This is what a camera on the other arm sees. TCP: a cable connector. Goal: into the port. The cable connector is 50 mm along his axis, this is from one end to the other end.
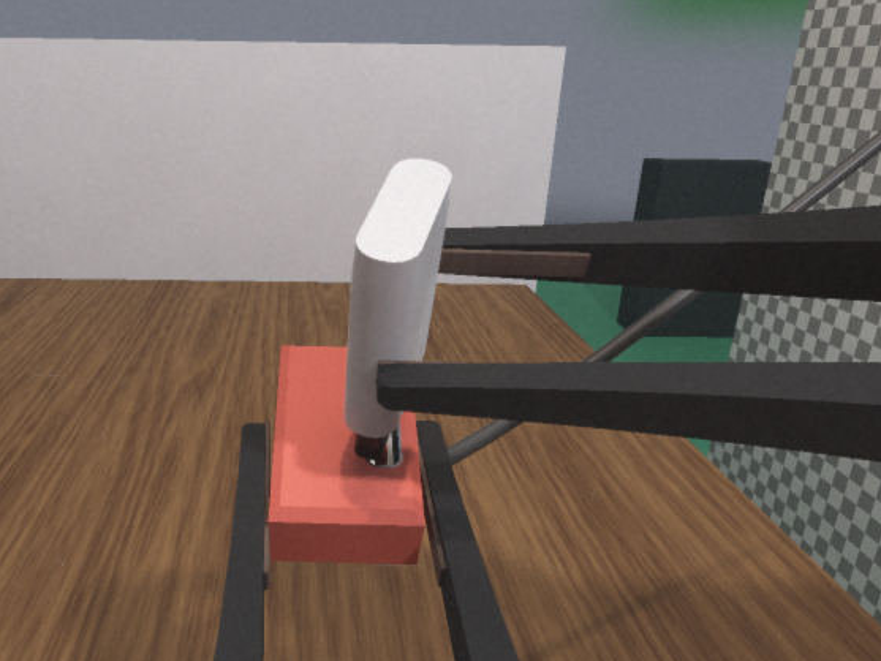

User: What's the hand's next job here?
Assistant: Turn the cable connector 19 degrees counterclockwise, as seen from its tail end. Then guide it straight in.
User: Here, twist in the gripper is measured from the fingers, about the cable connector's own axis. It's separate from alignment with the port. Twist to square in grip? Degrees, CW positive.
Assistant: -18°
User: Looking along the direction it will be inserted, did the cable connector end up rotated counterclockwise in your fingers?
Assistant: No
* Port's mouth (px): [382, 419]
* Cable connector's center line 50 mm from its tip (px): [405, 207]
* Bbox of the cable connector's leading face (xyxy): [355, 376, 406, 461]
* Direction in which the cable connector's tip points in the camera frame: [0.00, 0.69, 0.73]
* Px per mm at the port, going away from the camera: 3.9
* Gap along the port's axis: 0.8 mm
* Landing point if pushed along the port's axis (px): [381, 419]
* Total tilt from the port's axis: 1 degree
